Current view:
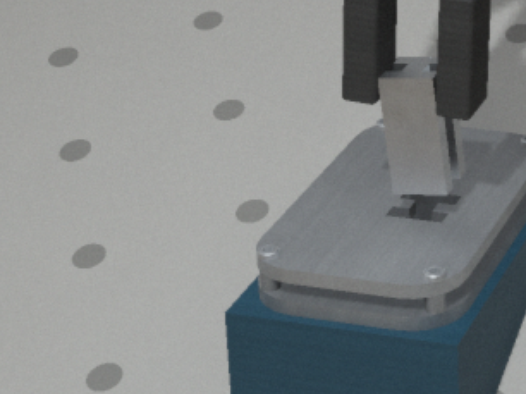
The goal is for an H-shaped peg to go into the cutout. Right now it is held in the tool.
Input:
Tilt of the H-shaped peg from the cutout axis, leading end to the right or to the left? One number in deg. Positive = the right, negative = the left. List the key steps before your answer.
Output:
Leading end at [429, 182]
30 mm back along its center line: [415, 71]
If it were straight, that would be at [426, 72]
The difference has a component of 10.8 px to the left
At about 4.09 px/mm, that's 10.8 / 4.09 = 2.6 mm
Its back end leans asin(2.6 / 30) = 5° that way, so its leading end points to the right
Answer: 5
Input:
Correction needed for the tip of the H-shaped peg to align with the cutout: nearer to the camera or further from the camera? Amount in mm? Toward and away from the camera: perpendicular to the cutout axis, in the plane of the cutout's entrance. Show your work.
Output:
Leading end at [429, 182], cutout at [423, 205]
Gap along the axis ≈ 7.0 mm
Pushed straight in, it lands at [430, 207]
Its miss has a component of 2.3 px nearer to the camera
Scale that way ≈ 1.8 px/mm
Offset = 2.3 / 1.8 = 1.3 mm
Answer: 1.3 mm further
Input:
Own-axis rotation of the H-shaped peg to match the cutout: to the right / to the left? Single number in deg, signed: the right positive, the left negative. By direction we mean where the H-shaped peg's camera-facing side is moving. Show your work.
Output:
Across its leading end, its midline runs from [403, 182] to [456, 183]
Matched to the cutout, that would run from [403, 182] to [456, 183]
So it's rolled about 0°
Answer: 0
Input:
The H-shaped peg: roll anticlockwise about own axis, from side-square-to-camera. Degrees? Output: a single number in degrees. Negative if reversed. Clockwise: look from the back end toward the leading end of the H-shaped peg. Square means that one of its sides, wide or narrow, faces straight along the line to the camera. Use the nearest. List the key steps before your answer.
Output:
Across its leading end, its midline runs from [403, 182] to [456, 183]
Square to the camera, that would run from [401, 186] to [458, 178]
So it's rolled about 23° clockwise
Answer: -23
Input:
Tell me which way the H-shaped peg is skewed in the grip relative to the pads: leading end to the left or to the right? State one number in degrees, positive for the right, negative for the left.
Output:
9
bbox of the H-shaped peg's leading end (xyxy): [395, 170, 463, 195]
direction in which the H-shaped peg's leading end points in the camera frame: [0.08, 0.95, 0.29]
